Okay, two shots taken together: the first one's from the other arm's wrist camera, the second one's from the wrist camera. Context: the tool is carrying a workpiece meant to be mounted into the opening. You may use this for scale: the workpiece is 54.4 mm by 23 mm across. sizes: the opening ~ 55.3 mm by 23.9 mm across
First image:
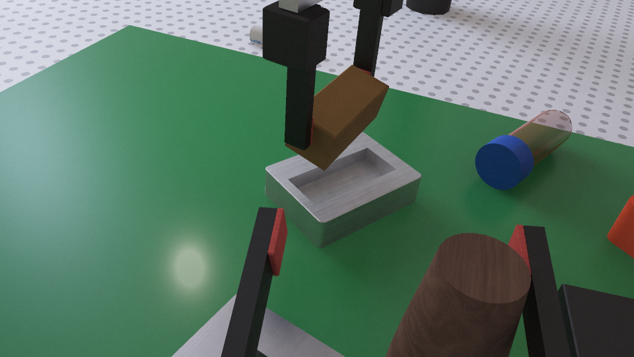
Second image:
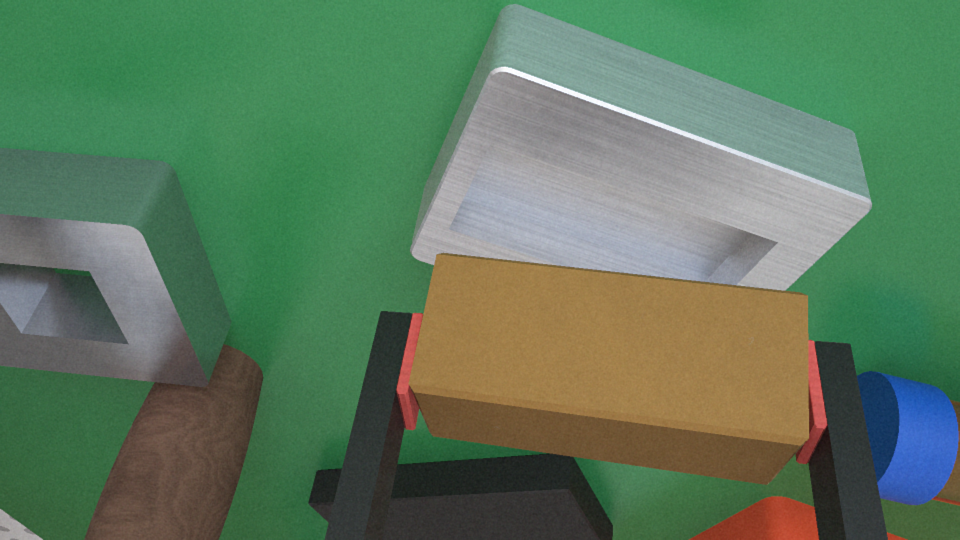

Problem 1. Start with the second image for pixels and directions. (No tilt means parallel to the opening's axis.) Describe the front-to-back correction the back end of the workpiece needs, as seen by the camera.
Leaning toward the camera

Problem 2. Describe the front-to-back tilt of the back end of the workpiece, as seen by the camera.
Leaning away from the camera

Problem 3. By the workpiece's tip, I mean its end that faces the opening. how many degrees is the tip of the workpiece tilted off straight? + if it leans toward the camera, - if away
+12.6°

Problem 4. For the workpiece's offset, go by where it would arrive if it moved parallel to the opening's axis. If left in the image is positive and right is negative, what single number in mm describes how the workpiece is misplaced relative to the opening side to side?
-0.9 mm

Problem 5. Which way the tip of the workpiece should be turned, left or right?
It should be turned to the left.

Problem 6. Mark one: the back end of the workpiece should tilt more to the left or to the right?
right

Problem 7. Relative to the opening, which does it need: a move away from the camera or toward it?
away

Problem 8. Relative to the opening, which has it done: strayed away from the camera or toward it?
toward

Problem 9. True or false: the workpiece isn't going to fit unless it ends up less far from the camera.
False

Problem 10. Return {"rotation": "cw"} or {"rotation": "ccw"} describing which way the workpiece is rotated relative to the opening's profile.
{"rotation": "ccw"}
